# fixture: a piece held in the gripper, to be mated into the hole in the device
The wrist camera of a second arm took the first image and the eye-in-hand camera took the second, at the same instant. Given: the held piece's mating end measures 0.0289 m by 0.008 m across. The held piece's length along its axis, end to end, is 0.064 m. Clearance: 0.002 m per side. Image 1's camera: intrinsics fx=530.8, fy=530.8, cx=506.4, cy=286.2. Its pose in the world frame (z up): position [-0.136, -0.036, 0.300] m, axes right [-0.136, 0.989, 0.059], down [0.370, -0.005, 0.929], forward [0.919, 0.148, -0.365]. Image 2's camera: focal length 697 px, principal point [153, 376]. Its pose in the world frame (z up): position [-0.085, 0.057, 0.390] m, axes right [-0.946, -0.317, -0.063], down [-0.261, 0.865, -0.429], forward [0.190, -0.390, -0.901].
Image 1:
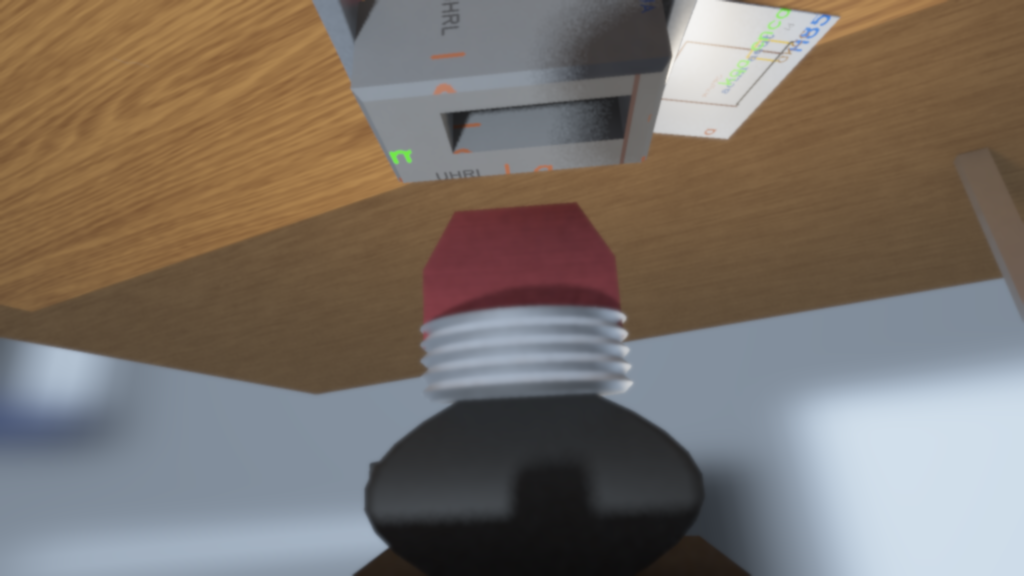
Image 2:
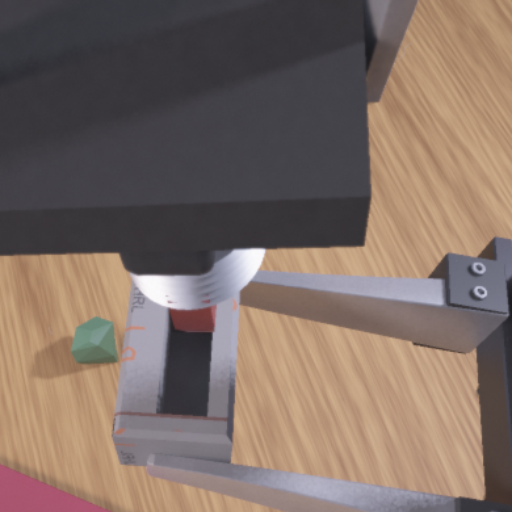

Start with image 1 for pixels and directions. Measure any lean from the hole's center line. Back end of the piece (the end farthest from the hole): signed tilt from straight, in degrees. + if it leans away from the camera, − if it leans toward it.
6.7°

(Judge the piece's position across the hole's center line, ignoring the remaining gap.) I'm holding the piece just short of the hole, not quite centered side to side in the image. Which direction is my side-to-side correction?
Rightward.

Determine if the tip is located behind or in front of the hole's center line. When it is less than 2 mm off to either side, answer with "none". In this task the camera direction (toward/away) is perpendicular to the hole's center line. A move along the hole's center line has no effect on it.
In front

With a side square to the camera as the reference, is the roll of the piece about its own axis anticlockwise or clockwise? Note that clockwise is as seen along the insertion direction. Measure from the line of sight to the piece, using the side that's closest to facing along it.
Anticlockwise

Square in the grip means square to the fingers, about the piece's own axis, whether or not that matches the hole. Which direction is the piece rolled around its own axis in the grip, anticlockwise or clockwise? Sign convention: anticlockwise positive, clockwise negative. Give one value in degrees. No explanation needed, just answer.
-7.8

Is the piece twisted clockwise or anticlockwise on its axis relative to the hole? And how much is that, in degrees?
Clockwise, 0.5 degrees
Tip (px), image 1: [516, 213]
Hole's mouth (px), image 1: [536, 126]
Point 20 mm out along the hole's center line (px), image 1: [543, 223]
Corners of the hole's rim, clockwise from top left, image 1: [439, 113], [631, 94], [623, 138], [453, 154]
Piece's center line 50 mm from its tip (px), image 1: [535, 550]
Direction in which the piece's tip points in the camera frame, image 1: [-0.05, -0.97, 0.25]
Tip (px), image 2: [205, 294]
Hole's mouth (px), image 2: [186, 353]
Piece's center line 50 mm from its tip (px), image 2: [170, 120]
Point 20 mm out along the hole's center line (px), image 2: [185, 309]
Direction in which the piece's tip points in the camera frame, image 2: [0.18, 0.45, 0.87]
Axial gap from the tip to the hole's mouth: 19.9 mm
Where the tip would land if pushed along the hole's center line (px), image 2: [204, 339]
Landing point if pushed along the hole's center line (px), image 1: [511, 113]

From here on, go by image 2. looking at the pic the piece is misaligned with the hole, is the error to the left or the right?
to the right

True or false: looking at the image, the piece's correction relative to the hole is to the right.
False
